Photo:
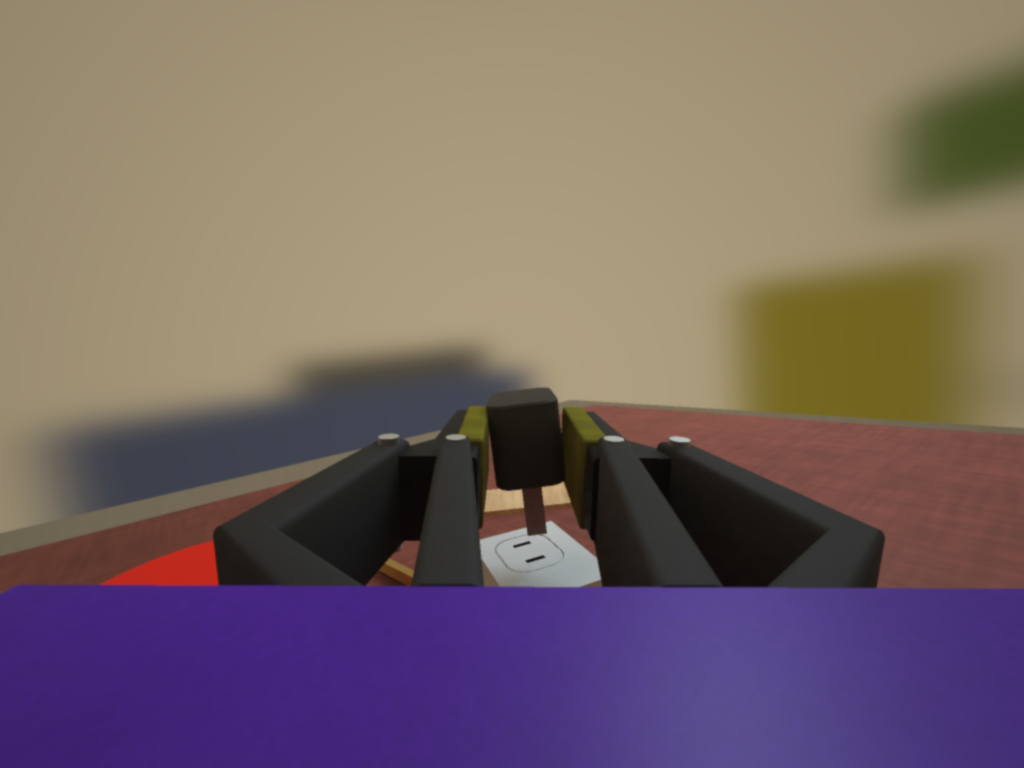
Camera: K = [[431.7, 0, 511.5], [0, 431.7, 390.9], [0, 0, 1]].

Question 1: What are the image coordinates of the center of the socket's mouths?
(528, 551)

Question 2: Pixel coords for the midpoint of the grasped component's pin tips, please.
(535, 525)

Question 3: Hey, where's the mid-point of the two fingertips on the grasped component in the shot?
(525, 440)

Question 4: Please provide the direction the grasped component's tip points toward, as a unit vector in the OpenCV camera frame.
[0.12, 0.98, 0.15]

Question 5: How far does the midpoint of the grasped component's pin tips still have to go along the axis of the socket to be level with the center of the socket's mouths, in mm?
15 mm

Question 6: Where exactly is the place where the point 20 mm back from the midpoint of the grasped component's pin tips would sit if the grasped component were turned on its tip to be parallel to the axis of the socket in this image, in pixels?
(530, 467)

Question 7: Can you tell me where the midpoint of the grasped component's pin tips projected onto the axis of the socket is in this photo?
(524, 512)

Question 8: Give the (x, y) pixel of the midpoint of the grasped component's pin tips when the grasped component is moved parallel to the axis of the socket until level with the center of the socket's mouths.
(540, 567)

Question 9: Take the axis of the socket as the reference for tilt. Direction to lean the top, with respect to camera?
Away from the camera.

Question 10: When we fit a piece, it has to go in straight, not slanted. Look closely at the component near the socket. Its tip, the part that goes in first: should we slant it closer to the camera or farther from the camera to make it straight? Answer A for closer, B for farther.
A

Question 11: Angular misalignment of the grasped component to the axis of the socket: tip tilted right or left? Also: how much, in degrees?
1° right

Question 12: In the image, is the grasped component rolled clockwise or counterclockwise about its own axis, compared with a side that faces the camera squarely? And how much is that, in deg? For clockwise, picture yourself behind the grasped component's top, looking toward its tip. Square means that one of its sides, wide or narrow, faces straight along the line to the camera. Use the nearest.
1° counterclockwise

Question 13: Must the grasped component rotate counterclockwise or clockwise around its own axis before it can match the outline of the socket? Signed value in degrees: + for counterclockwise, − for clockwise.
+20

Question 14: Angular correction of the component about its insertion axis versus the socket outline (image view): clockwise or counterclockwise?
counterclockwise

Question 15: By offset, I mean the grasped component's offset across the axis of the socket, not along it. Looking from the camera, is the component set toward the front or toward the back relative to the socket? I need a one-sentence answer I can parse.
It is set toward the front.

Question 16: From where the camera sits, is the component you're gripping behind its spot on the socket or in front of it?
In front
